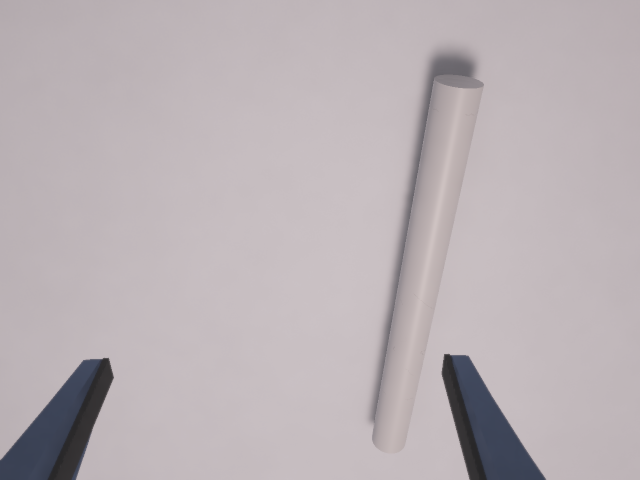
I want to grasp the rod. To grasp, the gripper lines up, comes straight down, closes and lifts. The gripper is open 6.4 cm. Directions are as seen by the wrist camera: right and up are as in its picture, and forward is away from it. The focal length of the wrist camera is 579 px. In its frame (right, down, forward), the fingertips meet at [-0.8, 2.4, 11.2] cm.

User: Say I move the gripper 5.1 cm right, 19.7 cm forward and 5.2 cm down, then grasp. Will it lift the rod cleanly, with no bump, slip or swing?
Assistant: Yes

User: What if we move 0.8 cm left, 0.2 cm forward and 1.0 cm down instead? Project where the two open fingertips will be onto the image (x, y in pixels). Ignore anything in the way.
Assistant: [76, 413] and [401, 409]

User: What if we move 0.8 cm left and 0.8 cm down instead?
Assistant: [70, 406] and [401, 402]

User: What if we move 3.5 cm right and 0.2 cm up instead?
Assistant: [293, 358] and [623, 355]
